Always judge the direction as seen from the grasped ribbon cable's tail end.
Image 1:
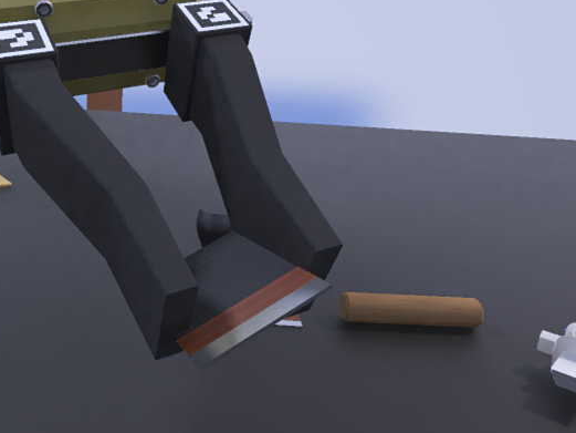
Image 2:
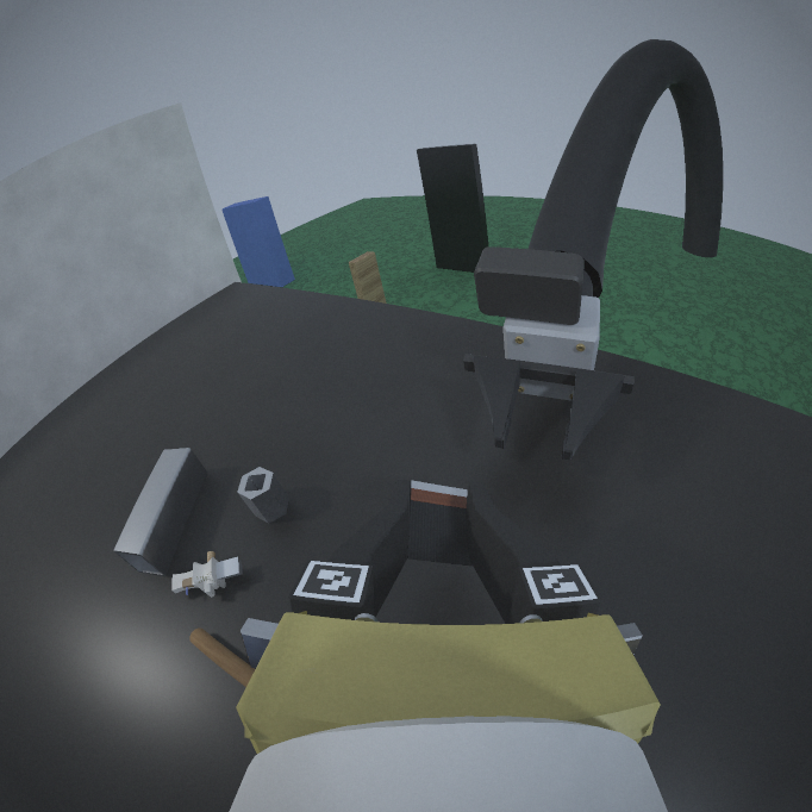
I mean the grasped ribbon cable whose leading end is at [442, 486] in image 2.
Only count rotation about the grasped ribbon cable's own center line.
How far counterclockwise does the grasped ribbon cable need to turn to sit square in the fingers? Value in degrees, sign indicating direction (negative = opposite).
15
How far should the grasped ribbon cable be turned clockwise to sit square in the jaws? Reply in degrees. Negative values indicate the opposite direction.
-15
